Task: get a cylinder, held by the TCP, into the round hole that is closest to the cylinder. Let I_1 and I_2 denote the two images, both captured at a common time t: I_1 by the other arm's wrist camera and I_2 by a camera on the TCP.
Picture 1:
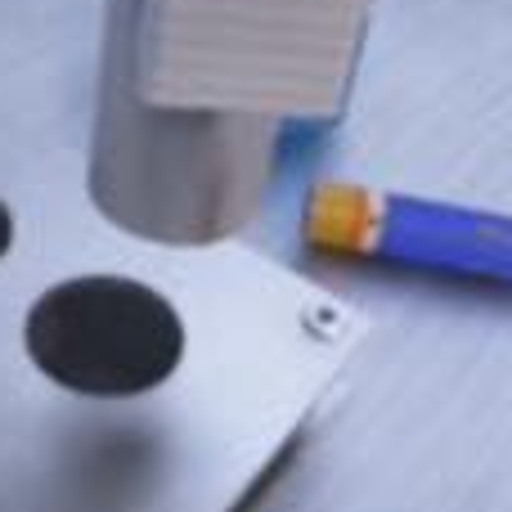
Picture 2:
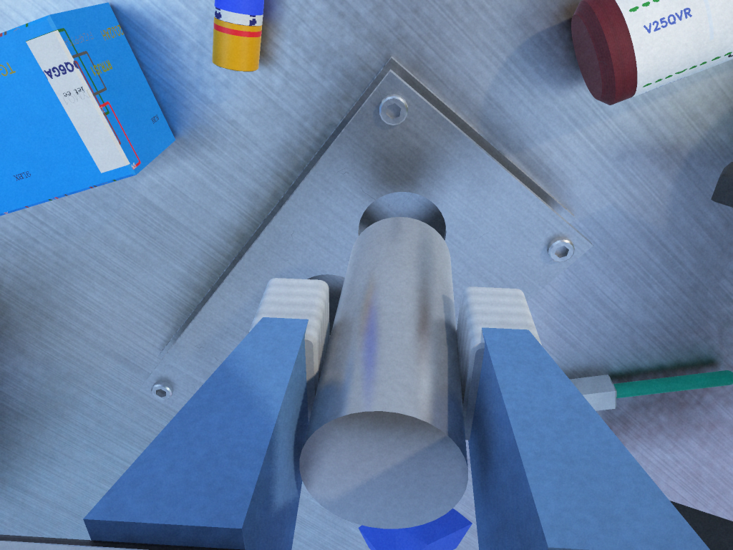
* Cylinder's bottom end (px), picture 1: x=173, y=188
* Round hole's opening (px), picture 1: x=105, y=333
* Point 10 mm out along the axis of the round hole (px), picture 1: x=111, y=280
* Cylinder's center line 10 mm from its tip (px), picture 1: x=185, y=117
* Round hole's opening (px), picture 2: x=402, y=232
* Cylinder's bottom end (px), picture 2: x=400, y=262
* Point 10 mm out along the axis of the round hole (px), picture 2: x=402, y=252
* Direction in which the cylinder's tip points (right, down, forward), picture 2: [0.09, -0.50, 0.86]
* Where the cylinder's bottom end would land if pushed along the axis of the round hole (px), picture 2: x=400, y=210
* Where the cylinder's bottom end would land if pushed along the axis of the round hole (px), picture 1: x=149, y=330
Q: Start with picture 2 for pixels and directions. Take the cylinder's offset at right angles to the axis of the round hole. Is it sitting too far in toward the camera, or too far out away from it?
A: Too far in toward the camera
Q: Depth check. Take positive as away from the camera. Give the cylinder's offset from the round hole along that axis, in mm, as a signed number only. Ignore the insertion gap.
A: -5.9
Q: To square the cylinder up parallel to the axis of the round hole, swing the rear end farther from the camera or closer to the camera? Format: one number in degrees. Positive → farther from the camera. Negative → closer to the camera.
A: 1
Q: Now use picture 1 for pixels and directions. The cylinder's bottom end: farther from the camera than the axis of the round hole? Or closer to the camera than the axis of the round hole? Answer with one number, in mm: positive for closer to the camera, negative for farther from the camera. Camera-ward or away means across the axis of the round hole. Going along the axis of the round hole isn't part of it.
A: -1.5
